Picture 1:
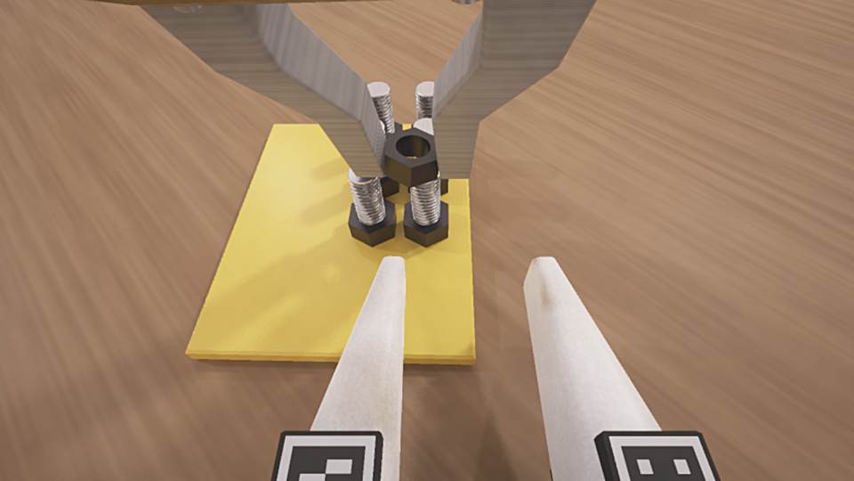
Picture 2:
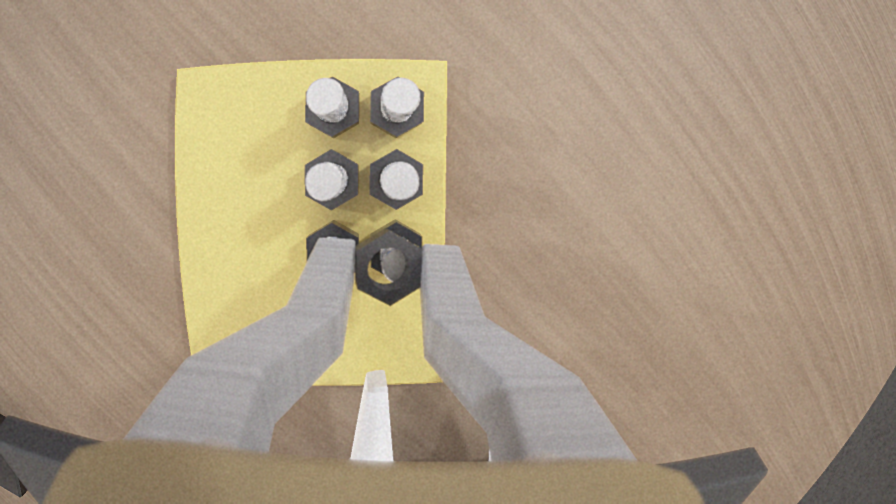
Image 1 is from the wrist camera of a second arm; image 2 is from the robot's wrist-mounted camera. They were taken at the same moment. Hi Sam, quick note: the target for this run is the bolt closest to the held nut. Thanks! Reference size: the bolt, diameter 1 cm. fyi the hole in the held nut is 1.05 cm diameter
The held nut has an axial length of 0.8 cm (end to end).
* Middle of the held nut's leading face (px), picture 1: (411, 167)
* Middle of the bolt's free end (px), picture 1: (424, 172)
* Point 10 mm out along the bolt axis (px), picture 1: (423, 148)
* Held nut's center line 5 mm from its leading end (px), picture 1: (412, 155)
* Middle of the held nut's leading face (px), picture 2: (385, 263)
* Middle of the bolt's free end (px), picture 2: (400, 265)
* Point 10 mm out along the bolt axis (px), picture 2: (402, 274)
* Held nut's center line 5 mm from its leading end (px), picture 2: (387, 266)
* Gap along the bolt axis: 1.1 mm
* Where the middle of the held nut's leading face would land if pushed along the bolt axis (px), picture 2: (385, 262)
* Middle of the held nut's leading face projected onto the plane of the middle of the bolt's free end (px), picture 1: (412, 170)
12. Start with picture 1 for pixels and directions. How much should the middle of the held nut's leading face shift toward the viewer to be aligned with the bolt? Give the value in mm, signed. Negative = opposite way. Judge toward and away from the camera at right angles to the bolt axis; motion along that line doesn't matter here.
1.2
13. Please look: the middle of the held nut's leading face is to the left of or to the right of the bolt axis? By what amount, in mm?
Left, 3.8 mm
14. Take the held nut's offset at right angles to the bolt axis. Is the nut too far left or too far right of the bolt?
left
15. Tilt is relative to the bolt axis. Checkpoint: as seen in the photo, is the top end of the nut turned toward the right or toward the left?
right
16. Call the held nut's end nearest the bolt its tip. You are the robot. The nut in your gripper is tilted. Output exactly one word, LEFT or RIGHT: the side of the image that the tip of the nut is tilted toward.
LEFT
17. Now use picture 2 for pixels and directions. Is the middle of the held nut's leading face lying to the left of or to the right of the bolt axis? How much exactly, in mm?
Left, 3.9 mm
